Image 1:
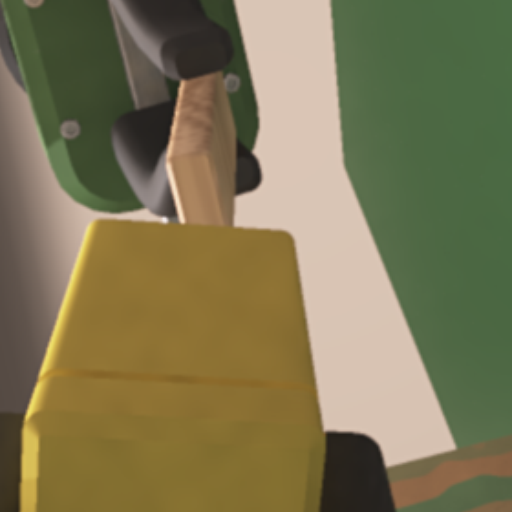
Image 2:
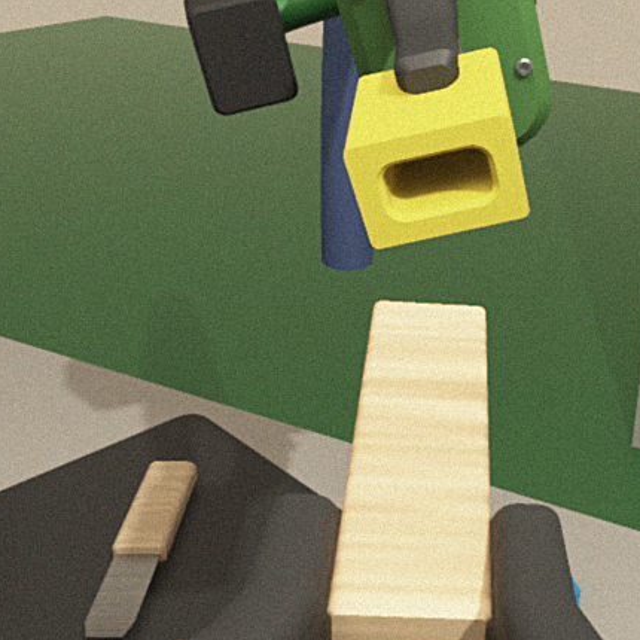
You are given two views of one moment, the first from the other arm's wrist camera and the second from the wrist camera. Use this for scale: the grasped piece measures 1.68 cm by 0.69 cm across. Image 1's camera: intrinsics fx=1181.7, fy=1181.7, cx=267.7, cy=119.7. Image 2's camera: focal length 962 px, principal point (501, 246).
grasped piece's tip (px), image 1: (200, 207)
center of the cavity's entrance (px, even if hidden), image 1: (183, 361)
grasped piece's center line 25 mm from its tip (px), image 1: (205, 152)
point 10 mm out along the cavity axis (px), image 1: (186, 322)
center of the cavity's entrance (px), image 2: (438, 183)
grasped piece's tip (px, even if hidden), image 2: (429, 320)
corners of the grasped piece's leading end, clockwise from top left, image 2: (378, 302), (481, 308), (478, 338), (377, 332)
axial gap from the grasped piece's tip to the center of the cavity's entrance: 46.1 mm
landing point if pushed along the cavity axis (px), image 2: (430, 189)
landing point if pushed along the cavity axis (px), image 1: (191, 347)

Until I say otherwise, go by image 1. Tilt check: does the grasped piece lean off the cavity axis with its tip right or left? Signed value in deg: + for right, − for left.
-0.6

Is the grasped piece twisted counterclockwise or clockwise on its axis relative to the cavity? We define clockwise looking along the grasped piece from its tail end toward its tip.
clockwise

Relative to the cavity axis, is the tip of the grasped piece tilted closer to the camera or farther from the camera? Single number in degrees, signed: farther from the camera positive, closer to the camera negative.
2.1

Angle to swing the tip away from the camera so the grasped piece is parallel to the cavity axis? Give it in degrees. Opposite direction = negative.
-2.1

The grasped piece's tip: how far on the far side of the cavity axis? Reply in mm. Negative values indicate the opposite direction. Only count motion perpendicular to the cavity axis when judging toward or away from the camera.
-1.8

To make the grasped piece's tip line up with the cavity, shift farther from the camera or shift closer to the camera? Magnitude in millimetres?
1.8 mm farther

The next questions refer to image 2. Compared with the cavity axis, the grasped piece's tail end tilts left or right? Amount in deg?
1.9° left

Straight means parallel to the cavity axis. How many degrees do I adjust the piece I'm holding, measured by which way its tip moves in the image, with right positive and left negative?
-1.9°
